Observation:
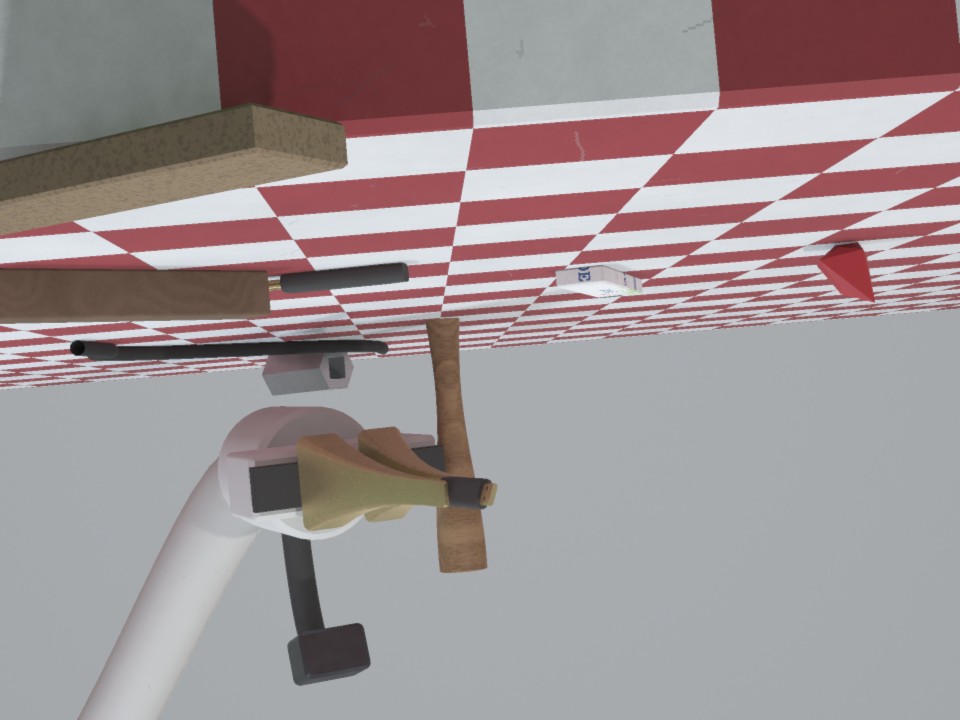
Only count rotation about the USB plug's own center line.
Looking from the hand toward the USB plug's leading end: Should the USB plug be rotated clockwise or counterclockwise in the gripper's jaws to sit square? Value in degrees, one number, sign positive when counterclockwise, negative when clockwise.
-23
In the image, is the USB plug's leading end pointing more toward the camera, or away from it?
Toward
